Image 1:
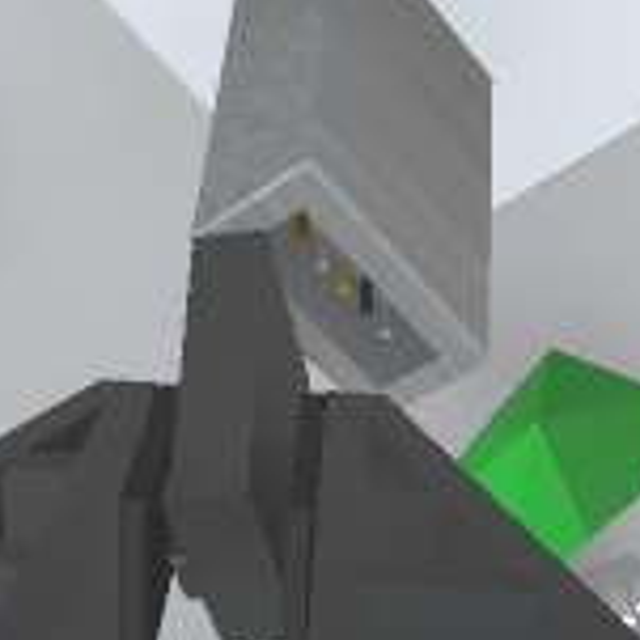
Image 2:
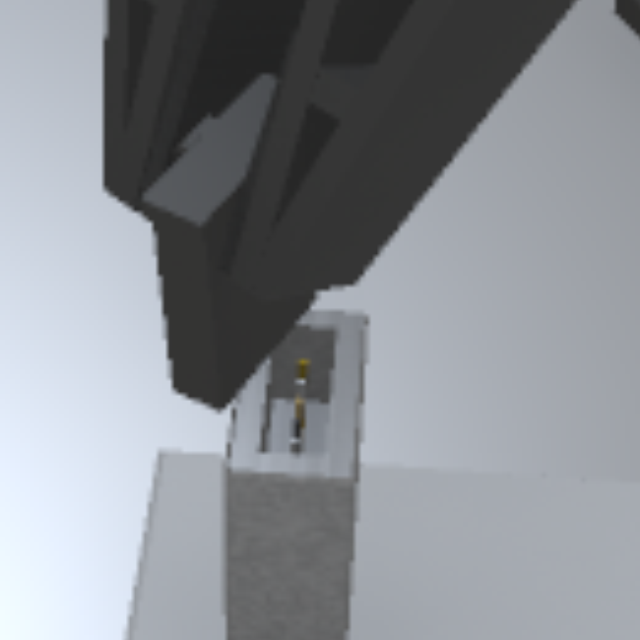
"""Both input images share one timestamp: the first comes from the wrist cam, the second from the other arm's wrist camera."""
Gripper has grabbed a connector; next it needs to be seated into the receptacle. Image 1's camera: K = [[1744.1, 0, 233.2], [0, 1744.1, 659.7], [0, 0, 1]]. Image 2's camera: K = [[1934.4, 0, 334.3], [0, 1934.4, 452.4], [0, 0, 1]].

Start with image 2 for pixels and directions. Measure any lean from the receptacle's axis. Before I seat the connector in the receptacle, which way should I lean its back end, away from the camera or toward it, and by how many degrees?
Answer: Away from the camera, by 6 degrees.

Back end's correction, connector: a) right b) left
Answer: a

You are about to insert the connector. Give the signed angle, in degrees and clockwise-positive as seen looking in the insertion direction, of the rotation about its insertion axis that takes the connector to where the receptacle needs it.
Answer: -28°

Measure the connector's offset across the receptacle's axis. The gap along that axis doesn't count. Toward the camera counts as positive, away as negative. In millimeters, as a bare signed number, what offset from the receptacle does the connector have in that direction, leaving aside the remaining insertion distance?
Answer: -4.1

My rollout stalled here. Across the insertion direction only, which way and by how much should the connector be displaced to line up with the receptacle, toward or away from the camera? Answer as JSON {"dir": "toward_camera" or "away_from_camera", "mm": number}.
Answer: {"dir": "toward_camera", "mm": 4.1}

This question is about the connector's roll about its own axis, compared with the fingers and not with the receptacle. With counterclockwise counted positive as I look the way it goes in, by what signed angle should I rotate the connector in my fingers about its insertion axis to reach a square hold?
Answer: -13°

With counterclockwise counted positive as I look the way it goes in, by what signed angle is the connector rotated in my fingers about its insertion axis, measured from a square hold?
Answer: 13°

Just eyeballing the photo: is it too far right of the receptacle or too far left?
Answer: It's too far left.

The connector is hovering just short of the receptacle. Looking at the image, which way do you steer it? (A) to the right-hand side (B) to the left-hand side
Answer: A
